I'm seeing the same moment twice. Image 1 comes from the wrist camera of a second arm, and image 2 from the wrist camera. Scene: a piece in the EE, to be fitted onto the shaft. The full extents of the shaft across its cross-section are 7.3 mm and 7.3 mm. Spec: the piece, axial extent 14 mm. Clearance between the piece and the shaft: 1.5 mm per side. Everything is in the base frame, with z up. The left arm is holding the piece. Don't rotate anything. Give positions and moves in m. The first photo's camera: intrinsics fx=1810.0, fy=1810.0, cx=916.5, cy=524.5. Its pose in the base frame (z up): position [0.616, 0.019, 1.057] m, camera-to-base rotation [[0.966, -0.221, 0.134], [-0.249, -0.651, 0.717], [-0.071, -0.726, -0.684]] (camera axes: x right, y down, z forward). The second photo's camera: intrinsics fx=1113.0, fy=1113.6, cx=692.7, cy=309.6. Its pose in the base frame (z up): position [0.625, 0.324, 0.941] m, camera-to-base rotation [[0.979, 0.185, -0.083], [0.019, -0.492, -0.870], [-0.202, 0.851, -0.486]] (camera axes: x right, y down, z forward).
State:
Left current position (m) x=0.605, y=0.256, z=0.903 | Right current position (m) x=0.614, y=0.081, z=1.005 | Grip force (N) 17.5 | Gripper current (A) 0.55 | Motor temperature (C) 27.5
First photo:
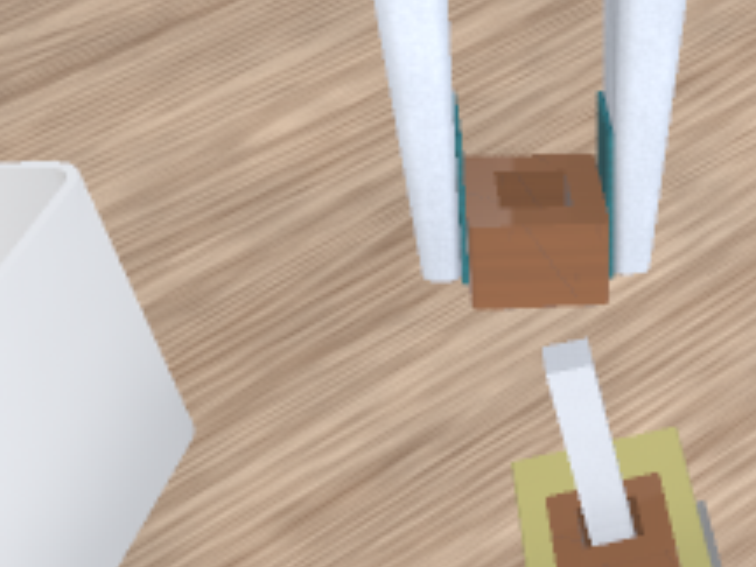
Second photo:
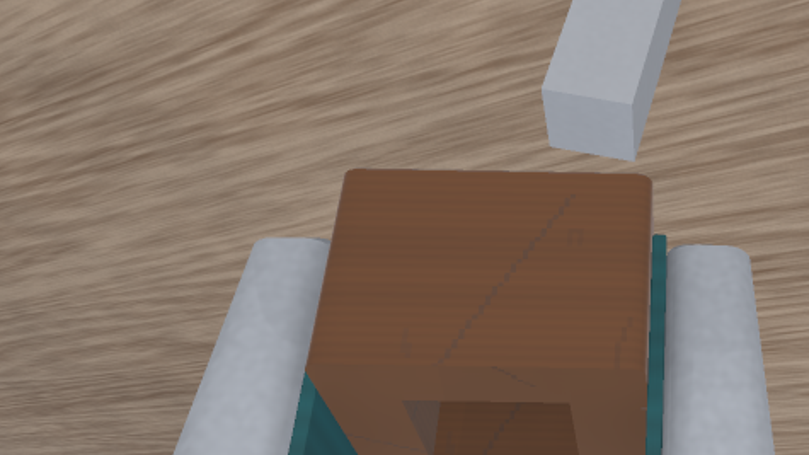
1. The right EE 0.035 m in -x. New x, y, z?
x=0.579, y=0.081, z=1.005
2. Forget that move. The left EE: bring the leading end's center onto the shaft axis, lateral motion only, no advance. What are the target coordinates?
x=0.607, y=0.253, z=0.903
